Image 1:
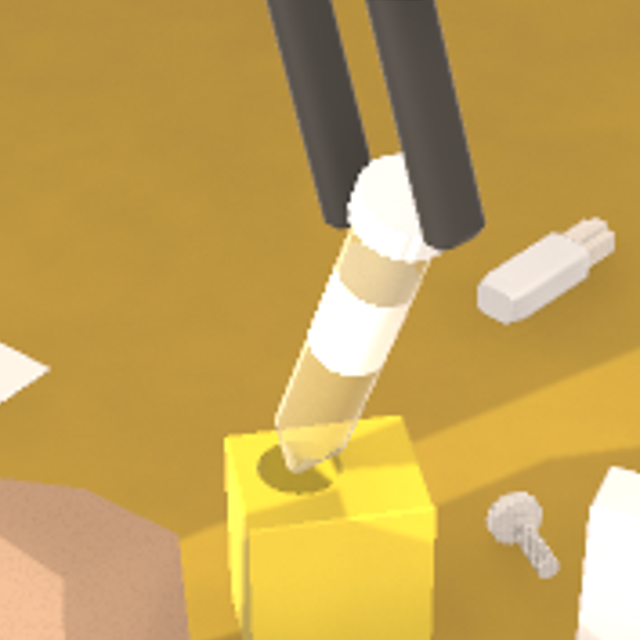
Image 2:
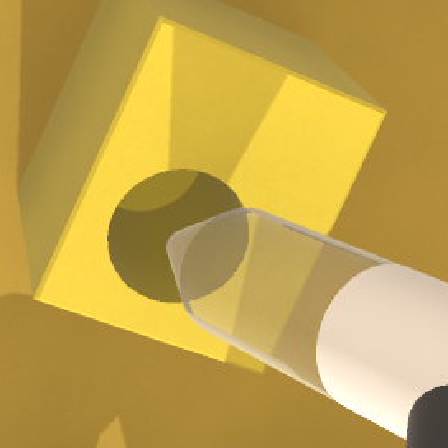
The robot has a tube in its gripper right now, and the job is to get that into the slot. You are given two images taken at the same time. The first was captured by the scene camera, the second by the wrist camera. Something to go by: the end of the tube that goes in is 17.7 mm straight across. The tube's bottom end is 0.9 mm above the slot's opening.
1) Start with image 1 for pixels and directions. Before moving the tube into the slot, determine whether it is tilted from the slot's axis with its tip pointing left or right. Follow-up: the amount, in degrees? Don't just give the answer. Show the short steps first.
Tip at [296, 465]
50 mm back along its center line: [350, 337]
If it were straight, that would be at [292, 292]
The difference has a component of 56.5 px right
At about 4.57 px/mm, that's 56.5 / 4.57 = 12.4 mm
Its tail end leans asin(12.4 / 50) = 14° that way, so its tip points left
=> Left, 14°

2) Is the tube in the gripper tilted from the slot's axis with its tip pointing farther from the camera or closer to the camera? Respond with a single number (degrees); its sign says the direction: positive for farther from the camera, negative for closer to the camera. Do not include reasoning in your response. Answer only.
15

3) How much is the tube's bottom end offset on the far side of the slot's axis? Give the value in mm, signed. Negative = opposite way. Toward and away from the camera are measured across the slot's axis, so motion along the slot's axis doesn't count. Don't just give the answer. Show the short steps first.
Image 1: tip at [296, 465], slot at [299, 466]
Image 2: tip at [180, 245], slot at [179, 236]
Let g be the gap along the axis, d the offset away from image 1's camera, and s the offset to the right in image 1
s ≈ -0.8 mm
In image 1 it looks 0.3 mm out along the axis: 0.77 g + 0.64 d = 0.3
In image 2 it looks 1.2 mm out along the axis: 0.35 g - 0.77 d - 0.53 s = 1.2
Solving: g = 0.9 mm, d = -0.6 mm
=> -0.6
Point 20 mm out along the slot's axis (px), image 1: [298, 400]
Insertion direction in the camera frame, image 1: [0.05, 0.77, 0.63]
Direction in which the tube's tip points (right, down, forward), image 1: [-0.19, 0.56, 0.80]
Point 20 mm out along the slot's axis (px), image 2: [201, 286]
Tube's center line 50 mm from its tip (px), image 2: [389, 342]
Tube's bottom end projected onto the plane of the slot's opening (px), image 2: [179, 243]
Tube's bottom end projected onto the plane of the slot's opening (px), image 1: [296, 468]

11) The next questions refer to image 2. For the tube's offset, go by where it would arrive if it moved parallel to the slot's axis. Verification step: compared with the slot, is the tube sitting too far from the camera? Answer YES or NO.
YES

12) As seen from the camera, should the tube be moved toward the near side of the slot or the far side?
near
